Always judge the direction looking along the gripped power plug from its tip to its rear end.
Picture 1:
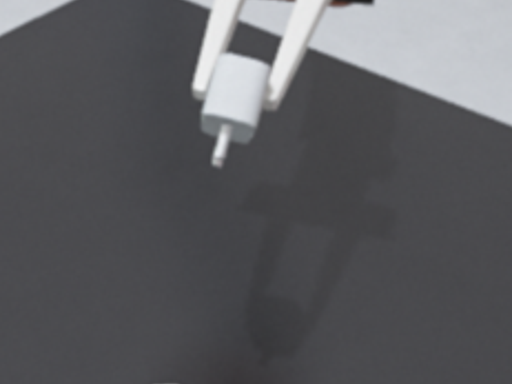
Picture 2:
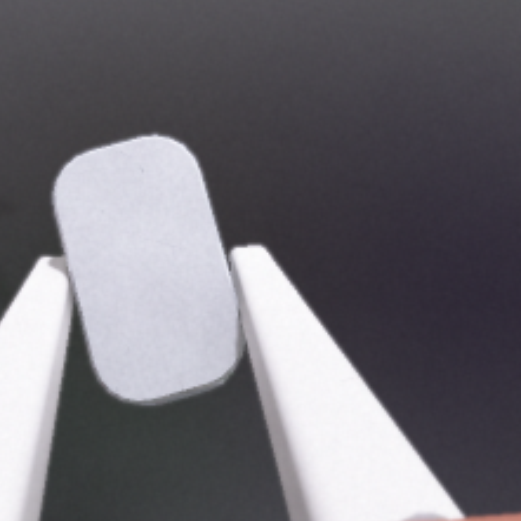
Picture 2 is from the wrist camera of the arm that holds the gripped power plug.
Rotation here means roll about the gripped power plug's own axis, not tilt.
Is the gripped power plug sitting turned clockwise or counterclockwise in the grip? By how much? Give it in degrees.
clockwise, 12°
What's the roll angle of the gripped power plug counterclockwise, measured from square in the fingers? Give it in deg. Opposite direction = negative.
-12
